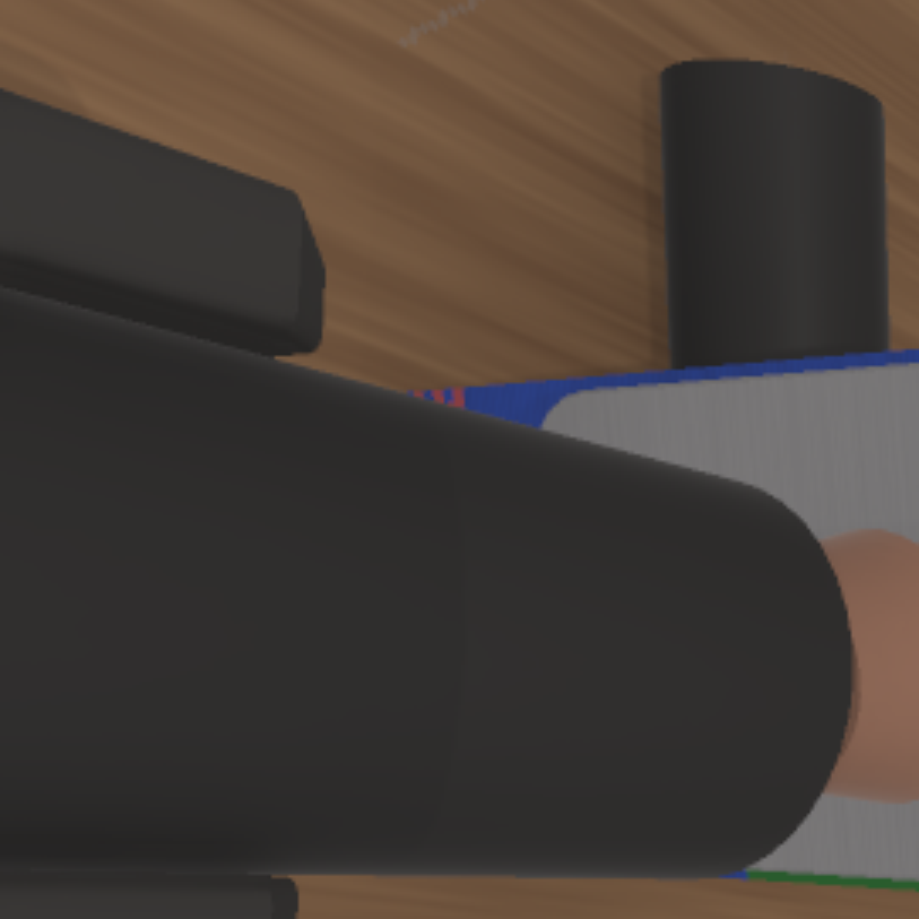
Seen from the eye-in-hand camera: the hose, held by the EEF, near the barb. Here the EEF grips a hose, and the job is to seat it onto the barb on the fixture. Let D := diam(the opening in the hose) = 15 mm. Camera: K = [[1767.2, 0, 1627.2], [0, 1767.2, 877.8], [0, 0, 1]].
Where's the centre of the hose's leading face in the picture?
(704, 679)
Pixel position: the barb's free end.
(773, 675)
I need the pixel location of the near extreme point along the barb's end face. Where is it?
(859, 669)
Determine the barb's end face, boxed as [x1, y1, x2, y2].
[691, 559, 860, 787]
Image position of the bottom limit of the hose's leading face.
(703, 879)
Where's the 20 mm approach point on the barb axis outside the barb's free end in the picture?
(355, 703)
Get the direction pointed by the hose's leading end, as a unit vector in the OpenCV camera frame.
[0.37, 0.01, 0.93]
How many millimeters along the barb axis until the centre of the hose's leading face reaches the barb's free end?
4 mm
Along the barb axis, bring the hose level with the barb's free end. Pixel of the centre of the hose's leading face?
(773, 675)
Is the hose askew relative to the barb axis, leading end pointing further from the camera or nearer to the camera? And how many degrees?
Further, 1.6°
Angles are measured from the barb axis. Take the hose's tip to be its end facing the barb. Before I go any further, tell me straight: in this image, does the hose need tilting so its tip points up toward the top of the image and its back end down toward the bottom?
Yes
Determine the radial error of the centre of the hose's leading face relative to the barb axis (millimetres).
0 mm
